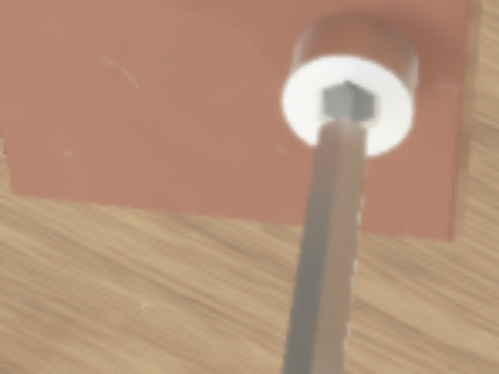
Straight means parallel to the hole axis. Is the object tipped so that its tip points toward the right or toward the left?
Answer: Its tip points toward the left.
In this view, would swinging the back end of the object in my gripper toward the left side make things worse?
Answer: No
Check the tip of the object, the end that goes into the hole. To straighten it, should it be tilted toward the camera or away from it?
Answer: Away from it
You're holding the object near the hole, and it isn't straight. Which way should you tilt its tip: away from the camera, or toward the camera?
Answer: away
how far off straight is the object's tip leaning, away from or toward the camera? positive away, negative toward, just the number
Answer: -5°
